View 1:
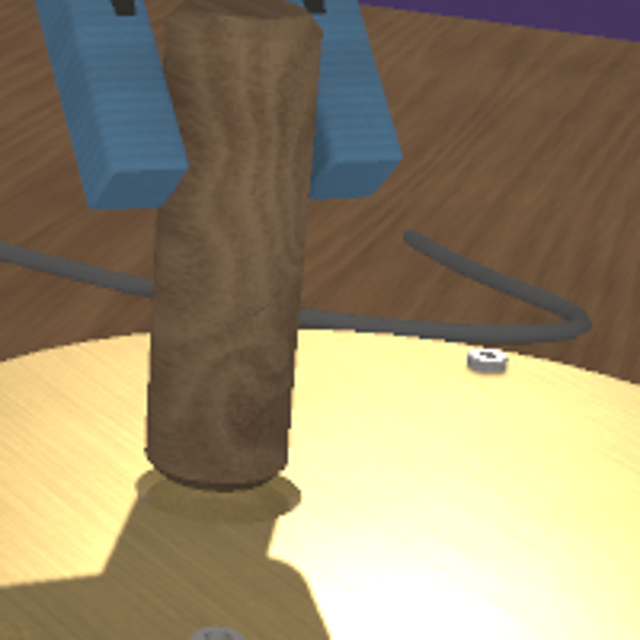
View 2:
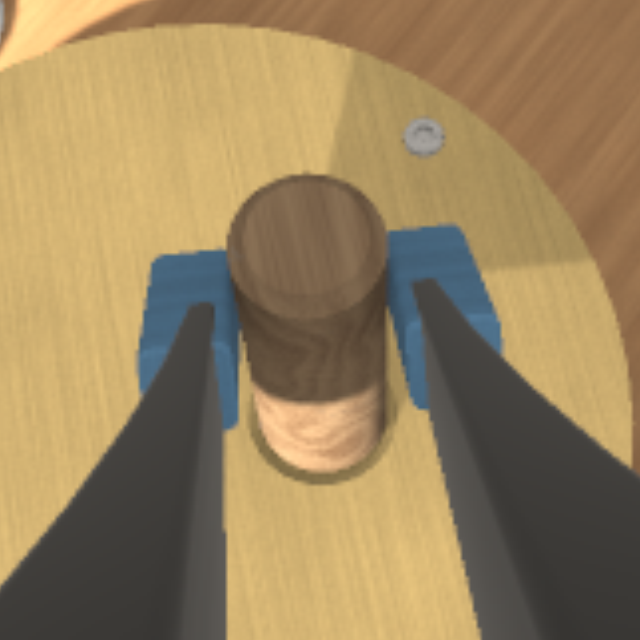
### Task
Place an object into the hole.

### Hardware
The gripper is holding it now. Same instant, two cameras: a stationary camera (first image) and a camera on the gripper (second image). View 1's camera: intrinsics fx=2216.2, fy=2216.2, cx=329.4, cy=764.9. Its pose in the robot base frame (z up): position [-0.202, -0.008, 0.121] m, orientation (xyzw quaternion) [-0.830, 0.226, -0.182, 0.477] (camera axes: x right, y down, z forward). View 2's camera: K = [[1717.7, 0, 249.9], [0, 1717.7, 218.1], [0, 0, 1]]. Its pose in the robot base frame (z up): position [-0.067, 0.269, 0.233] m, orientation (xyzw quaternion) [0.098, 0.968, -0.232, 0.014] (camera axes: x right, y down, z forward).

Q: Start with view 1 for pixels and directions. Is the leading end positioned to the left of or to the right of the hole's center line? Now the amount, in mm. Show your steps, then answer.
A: Leading end at x=215, y=471, hole at x=218, y=490
Gap along the axis ≈ 2.1 mm
Pushed straight in, it lands at x=214, y=487
Its miss has a component of 4.6 px left
Scale that way ≈ 8.74 px/mm
Offset = 4.6 / 8.74 = 0.5 mm
Final answer: left, 0.5 mm
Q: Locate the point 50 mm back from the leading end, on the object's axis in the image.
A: x=245, y=18
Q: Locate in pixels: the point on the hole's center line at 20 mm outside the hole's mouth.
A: x=230, y=321
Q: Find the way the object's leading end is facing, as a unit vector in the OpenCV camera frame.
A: [-0.09, 0.87, 0.48]
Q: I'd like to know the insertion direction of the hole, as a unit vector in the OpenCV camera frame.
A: [-0.09, 0.87, 0.48]
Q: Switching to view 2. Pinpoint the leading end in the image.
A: x=323, y=414
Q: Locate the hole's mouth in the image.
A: x=322, y=413
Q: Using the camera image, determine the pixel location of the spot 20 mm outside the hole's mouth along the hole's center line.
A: x=316, y=354
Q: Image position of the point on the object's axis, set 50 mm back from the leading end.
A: x=306, y=242
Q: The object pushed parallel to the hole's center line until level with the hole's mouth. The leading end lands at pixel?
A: x=324, y=419
